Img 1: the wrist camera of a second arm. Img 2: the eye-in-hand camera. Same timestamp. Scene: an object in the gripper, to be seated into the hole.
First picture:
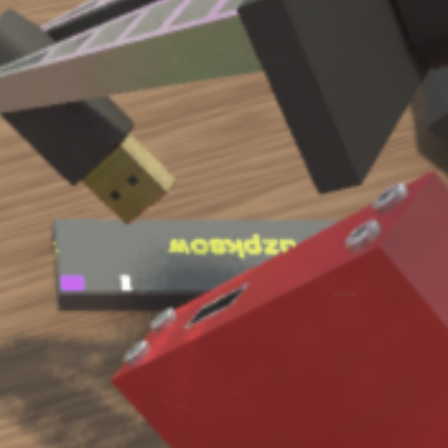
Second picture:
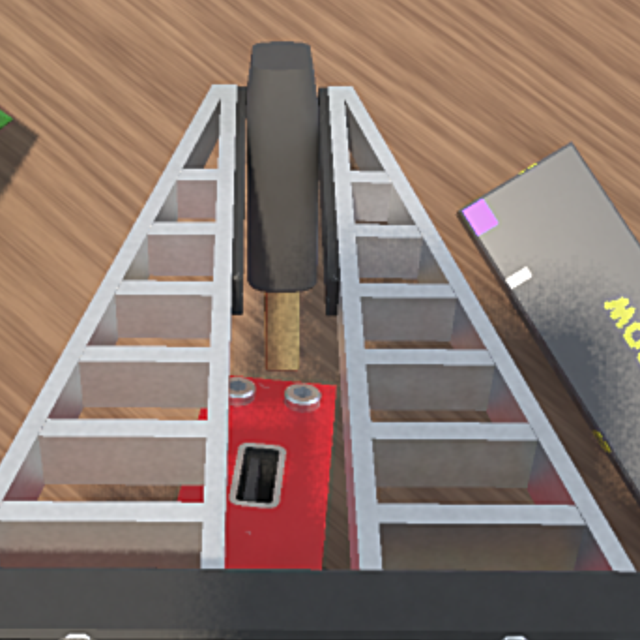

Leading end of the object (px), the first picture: x=151, y=203
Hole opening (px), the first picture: x=215, y=306
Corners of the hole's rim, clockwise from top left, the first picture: x=200, y=309, x=245, y=286, x=231, y=303, x=187, y=326
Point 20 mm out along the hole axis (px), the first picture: x=144, y=225
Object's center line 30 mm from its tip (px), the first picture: x=31, y=84
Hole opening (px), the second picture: x=258, y=474
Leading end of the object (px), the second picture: x=281, y=349
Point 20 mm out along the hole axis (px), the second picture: x=265, y=351
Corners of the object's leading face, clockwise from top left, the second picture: x=264, y=328, x=296, y=328, x=299, y=371, x=265, y=371
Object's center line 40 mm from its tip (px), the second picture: x=282, y=67
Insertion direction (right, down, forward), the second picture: [-0.06, 0.95, 0.30]
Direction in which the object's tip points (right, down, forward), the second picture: [0.00, 0.96, 0.26]
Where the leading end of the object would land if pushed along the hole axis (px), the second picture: x=272, y=487
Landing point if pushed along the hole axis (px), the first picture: x=230, y=294
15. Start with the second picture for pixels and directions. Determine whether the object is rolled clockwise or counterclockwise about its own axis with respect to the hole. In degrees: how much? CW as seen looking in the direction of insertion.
Counterclockwise, 6°
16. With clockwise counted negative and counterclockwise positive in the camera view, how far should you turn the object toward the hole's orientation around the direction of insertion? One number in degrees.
-6°
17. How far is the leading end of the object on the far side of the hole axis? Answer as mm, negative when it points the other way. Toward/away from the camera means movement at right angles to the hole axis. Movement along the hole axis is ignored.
-2.7
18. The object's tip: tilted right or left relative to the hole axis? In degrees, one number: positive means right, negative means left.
3
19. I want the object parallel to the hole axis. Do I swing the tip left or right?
Left
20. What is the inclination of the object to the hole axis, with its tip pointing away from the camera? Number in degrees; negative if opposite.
-2
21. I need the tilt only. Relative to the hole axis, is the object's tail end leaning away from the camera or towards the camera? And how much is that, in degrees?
Away, 2°
